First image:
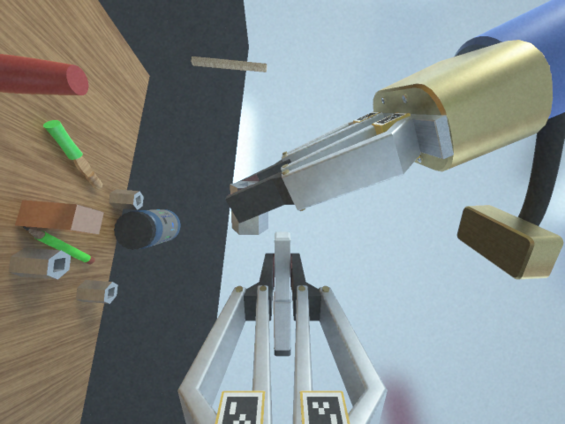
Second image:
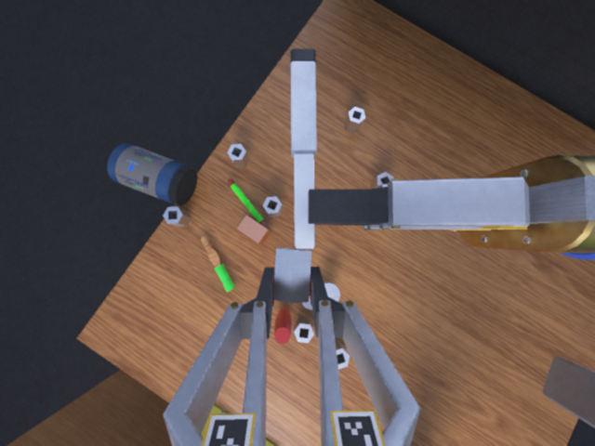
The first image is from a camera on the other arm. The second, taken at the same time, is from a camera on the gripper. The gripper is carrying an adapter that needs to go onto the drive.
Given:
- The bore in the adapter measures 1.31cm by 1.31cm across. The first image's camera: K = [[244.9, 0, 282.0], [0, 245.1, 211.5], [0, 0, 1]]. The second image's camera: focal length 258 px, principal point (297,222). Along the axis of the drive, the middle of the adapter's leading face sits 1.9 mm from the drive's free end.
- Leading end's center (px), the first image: (250,228)
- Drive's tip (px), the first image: (282,234)
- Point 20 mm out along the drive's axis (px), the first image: (282,211)
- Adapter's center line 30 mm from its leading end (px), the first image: (249,192)
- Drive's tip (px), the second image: (304,248)
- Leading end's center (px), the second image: (294,248)
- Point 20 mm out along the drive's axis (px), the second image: (304,279)
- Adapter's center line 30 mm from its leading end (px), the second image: (291,289)
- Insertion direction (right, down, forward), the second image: [-0.01, -1.00, 0.05]
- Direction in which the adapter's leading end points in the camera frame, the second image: [0.06, -1.00, 0.08]
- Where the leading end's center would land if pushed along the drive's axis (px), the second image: (294,246)
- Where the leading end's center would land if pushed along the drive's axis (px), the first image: (250,230)
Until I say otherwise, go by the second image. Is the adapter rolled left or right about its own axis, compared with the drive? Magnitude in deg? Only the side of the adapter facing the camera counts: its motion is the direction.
Right, 27°
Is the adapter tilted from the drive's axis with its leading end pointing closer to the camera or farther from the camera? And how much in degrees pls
Farther, 2°
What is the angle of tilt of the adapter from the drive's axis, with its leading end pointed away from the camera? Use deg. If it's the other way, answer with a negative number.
2
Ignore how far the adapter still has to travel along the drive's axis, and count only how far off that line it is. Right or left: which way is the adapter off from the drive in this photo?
It's off to the left.
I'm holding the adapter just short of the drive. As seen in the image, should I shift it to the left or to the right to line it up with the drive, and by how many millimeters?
To the right, 7.1 mm
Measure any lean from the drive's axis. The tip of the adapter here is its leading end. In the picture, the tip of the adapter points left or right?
right
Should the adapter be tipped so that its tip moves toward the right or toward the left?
Its tip should move toward the left.
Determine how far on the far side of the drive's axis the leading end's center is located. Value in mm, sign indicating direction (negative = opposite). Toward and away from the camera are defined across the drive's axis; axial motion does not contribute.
26.1
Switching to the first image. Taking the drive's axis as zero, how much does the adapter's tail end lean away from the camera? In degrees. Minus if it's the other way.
4
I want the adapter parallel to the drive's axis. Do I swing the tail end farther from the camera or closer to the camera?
Closer
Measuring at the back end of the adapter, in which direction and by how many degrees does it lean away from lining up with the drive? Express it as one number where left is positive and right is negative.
-2°
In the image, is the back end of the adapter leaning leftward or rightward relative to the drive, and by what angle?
Rightward, 2°
